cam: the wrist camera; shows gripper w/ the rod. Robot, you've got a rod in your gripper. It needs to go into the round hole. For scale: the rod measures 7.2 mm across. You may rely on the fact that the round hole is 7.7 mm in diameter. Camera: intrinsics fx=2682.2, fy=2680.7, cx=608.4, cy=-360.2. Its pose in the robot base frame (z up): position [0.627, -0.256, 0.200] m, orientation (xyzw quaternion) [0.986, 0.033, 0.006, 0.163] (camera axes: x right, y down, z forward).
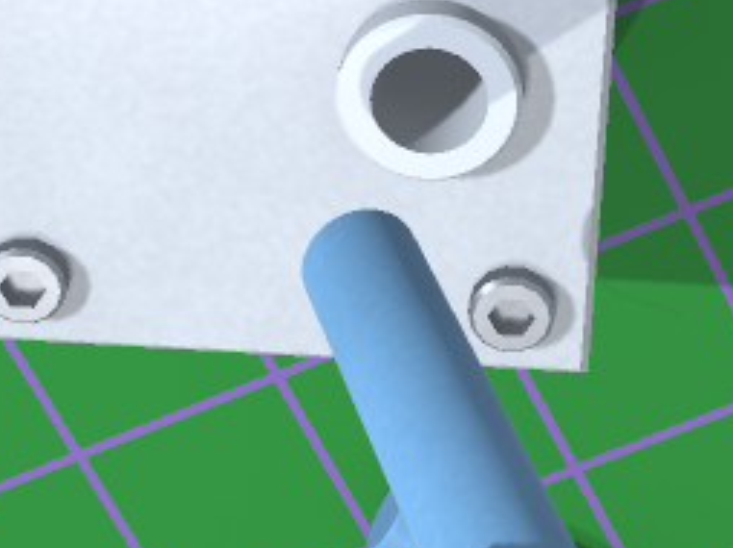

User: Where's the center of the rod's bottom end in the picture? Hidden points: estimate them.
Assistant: (358, 260)
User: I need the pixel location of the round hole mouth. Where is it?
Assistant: (429, 101)
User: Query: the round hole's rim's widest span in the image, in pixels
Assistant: 118
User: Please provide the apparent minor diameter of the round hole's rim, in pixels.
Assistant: 105
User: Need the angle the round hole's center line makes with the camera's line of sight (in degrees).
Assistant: 29
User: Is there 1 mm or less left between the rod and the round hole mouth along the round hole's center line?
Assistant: No
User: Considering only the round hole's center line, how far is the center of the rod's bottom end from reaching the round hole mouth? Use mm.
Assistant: 13.3 mm
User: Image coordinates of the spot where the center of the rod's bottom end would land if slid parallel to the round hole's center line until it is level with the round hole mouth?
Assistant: (376, 150)
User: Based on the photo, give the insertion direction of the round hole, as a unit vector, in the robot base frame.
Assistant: [0.00, 0.00, -1.00]
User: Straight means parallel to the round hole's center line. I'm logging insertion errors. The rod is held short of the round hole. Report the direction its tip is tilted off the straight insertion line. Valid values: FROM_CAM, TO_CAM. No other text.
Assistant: FROM_CAM
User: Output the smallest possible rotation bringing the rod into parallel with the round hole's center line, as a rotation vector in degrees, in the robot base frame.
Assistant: [3, -18, 0]
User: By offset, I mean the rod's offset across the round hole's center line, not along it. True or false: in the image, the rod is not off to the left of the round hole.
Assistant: False
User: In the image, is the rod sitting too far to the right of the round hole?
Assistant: No
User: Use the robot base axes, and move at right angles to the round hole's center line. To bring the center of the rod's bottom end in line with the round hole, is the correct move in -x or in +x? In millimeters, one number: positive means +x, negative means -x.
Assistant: +3.3
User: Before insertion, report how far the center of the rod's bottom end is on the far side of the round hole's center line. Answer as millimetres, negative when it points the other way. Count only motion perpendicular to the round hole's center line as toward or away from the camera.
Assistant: +4.1
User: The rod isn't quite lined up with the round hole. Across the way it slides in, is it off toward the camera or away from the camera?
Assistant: away
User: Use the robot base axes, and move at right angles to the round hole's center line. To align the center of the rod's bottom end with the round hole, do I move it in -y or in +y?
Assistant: +y
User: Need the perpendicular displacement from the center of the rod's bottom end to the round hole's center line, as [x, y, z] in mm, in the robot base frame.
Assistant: [3.3, 3.9, 0.0]
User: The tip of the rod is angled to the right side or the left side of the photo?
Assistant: It is angled to the left side.
